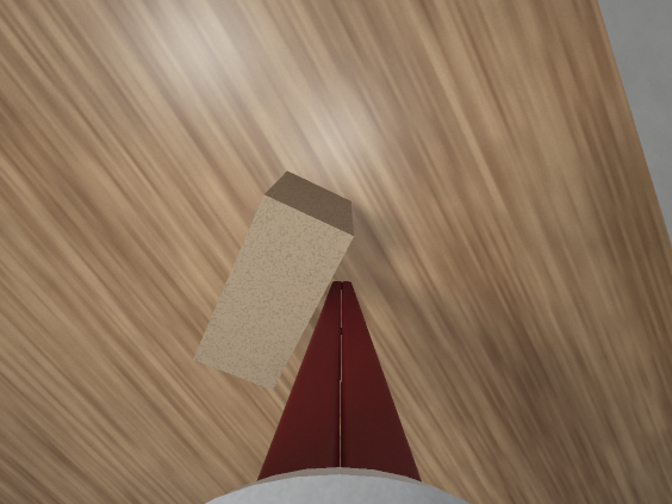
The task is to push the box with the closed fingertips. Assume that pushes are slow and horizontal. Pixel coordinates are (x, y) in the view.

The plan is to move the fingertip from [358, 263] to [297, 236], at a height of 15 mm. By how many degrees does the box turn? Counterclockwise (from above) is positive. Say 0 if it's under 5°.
32

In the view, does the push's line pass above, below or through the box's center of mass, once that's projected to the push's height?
Above it

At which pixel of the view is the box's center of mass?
[280, 271]

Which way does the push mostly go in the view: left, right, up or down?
left
